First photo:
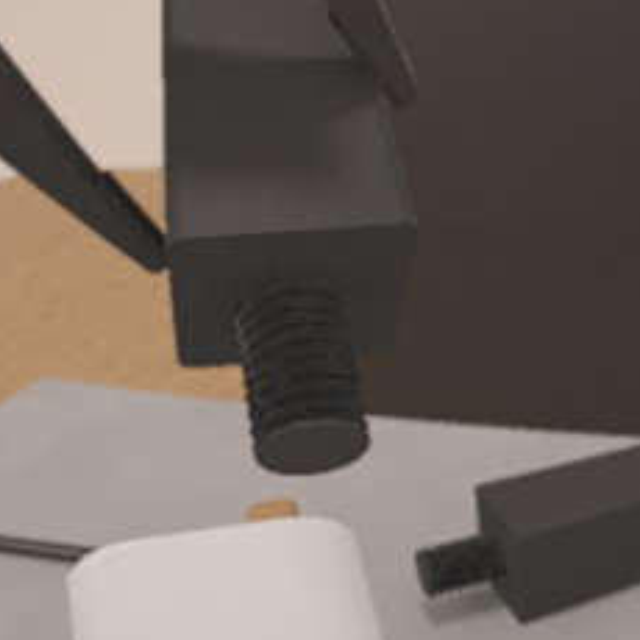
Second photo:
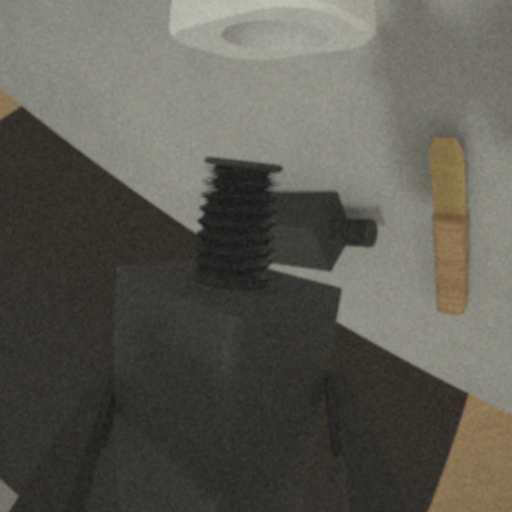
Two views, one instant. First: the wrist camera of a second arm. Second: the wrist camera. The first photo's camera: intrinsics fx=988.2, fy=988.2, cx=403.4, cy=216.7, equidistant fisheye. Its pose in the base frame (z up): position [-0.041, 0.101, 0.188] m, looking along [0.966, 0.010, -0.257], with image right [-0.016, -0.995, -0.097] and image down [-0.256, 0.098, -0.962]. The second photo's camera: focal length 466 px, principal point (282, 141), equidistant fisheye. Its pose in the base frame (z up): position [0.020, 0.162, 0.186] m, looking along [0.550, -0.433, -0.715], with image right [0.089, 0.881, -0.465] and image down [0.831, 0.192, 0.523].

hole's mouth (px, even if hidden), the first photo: (202, 572)
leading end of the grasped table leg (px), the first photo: (313, 453)
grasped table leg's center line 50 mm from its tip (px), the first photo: (269, 162)
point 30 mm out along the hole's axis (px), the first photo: (165, 343)
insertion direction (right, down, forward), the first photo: [0.26, 0.74, -0.62]
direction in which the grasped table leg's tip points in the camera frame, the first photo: [0.19, 0.78, -0.59]
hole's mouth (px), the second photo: (274, 37)
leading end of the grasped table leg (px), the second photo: (244, 161)
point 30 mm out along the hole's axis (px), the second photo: (268, 234)
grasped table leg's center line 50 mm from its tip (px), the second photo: (219, 397)
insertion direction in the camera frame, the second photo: [0.03, -1.00, 0.06]
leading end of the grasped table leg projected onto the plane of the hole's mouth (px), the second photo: (248, 65)
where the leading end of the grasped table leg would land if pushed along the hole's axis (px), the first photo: (346, 587)
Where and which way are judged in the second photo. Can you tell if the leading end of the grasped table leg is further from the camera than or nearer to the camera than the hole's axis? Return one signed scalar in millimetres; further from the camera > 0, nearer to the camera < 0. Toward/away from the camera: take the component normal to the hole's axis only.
20.8
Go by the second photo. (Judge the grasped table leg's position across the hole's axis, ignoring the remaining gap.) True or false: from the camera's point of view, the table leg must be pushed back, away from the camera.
False
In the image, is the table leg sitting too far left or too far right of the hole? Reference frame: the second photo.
Left
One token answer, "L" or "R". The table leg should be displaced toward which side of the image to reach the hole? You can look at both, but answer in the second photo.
R
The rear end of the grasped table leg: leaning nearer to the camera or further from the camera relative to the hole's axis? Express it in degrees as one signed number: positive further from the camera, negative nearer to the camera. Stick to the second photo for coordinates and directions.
0
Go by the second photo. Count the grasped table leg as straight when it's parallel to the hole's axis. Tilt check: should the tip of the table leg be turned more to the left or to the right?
left
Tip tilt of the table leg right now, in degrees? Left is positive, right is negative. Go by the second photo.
-5°
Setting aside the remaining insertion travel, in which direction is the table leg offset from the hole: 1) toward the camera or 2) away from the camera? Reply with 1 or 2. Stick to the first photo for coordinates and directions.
2
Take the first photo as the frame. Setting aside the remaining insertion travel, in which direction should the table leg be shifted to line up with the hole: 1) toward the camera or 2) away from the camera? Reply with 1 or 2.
1
